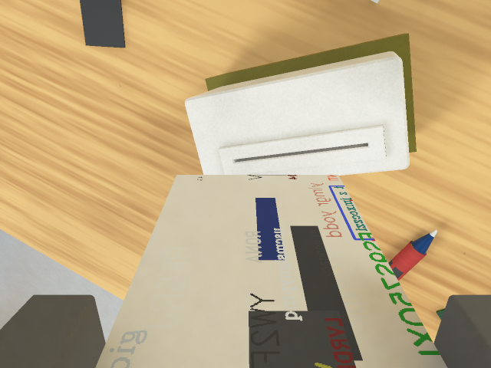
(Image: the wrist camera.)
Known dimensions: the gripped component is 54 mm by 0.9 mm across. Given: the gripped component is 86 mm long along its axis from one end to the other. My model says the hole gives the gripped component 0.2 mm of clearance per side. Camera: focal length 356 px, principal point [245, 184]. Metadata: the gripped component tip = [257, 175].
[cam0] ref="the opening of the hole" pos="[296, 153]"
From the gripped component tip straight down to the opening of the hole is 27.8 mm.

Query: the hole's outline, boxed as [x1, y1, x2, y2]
[235, 143, 365, 162]
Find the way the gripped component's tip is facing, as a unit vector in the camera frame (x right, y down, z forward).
[0.00, -0.44, 0.90]
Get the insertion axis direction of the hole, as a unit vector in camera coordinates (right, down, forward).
[0.31, -0.37, 0.87]
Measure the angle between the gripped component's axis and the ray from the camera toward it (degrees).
25°
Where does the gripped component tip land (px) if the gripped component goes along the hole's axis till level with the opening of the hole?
[276, 151]
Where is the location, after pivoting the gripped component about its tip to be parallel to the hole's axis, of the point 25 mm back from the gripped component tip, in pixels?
[231, 207]
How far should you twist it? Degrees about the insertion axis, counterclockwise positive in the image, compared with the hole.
+13
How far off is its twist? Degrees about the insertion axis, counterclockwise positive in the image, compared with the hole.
-13
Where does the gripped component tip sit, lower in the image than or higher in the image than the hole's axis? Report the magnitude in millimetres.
0 mm
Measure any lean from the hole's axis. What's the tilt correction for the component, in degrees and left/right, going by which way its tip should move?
18° right
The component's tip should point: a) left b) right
b
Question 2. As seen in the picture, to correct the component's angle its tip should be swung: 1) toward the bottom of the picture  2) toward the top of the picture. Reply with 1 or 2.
1
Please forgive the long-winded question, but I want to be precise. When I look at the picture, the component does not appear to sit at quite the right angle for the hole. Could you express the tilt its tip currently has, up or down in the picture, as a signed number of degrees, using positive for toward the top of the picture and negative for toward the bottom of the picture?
+3°
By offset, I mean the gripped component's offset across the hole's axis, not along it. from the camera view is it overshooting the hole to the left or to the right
to the left
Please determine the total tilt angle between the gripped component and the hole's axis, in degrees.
19°
